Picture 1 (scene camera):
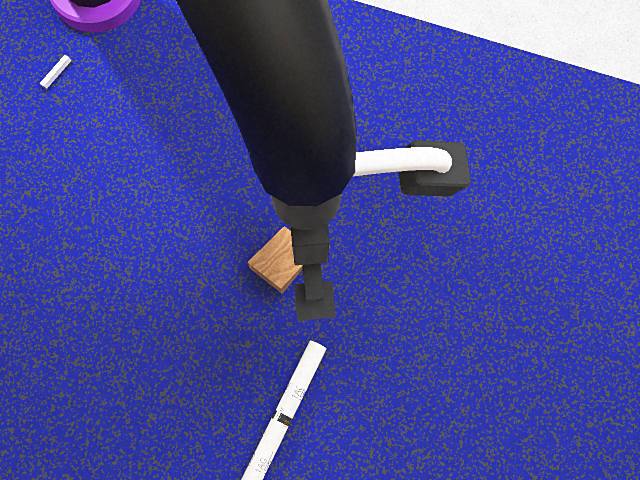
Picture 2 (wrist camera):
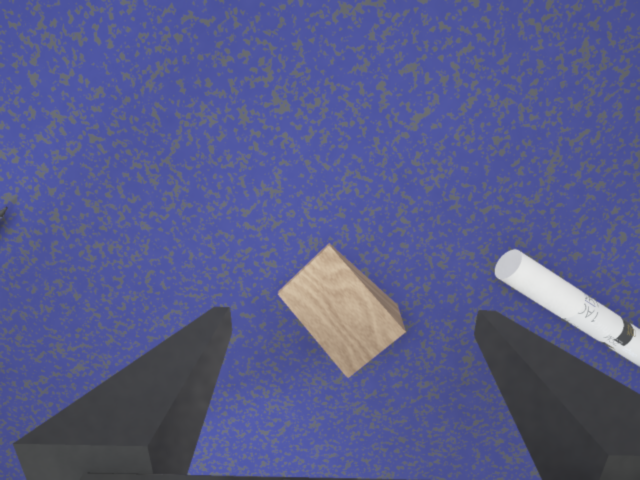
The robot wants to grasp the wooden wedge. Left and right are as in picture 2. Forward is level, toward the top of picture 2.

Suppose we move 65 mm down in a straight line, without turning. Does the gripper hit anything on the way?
Yes.
